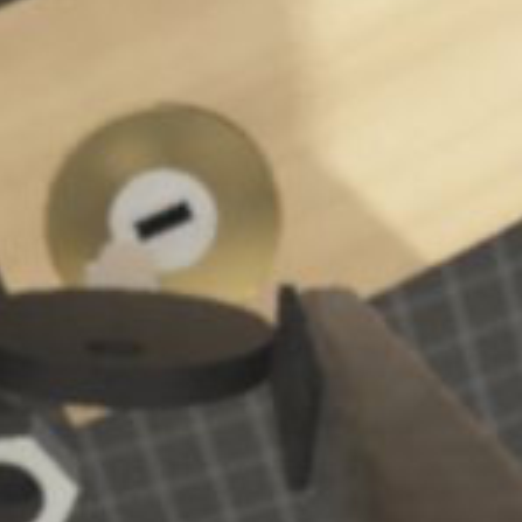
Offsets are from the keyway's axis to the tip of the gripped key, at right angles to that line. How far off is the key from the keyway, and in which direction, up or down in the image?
1.9 mm up
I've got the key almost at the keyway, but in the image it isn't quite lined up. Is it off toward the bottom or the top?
top
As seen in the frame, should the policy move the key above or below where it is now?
Below
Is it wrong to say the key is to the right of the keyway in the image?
Yes
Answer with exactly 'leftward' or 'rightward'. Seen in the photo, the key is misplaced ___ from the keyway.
leftward
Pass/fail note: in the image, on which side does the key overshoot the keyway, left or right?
Left
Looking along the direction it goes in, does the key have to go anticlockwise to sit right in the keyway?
Yes
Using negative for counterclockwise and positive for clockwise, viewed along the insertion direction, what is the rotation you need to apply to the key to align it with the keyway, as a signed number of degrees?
-27°
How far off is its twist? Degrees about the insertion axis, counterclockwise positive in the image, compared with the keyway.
-27
